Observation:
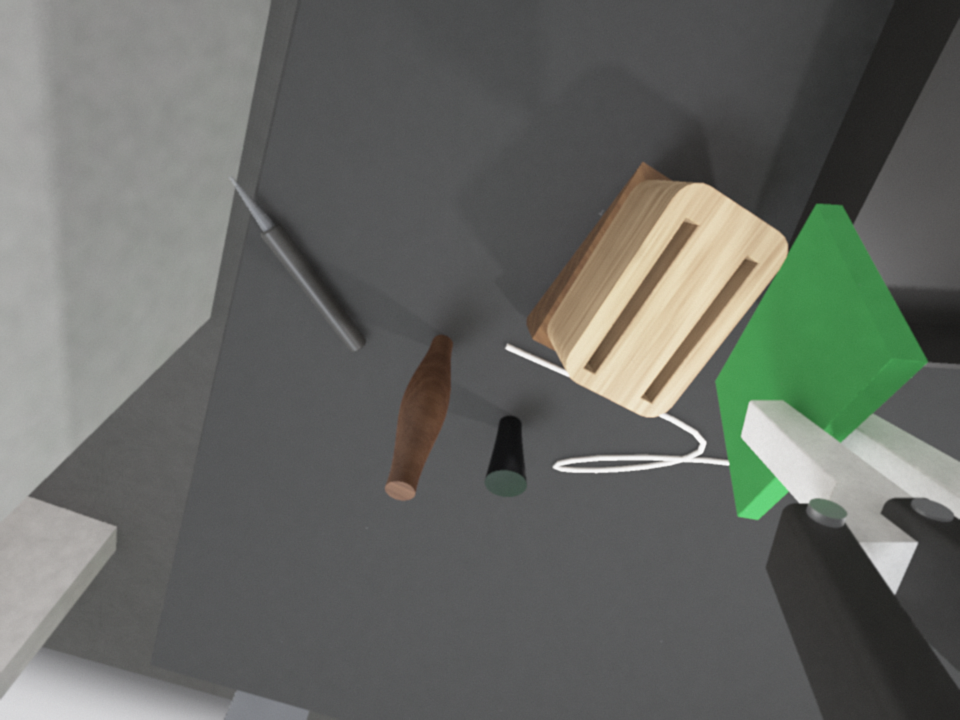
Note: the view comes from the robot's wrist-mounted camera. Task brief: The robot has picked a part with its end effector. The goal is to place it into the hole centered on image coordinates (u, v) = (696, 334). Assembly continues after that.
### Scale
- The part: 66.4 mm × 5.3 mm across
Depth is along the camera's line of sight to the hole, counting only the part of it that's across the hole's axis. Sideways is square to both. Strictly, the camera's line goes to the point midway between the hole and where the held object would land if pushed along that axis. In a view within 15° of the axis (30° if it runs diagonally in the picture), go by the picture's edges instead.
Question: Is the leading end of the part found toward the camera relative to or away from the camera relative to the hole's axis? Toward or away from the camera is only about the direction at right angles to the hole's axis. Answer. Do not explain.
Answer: Toward
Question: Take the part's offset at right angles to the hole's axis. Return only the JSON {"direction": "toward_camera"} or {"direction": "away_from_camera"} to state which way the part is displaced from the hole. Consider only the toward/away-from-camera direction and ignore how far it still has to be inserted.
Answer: {"direction": "toward_camera"}
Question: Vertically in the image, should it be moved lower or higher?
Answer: Lower
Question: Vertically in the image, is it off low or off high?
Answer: High
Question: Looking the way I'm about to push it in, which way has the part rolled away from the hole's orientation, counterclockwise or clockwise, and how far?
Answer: Counterclockwise, 29°.
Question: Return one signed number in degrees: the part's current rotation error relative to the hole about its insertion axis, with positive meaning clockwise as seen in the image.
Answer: -29
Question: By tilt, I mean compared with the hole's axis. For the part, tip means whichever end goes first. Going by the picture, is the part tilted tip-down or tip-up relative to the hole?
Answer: tip-up
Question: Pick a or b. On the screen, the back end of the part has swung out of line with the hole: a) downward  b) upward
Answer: a
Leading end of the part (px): [766, 309]
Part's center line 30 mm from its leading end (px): [790, 394]
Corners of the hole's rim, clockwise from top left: [747, 255], [758, 263], [652, 403], [641, 397]
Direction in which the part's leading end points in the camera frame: [0.19, -0.75, 0.63]
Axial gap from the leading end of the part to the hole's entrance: 47.5 mm
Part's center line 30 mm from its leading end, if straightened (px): [847, 348]
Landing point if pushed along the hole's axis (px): [689, 273]
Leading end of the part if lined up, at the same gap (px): [770, 386]
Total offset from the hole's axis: 25.1 mm
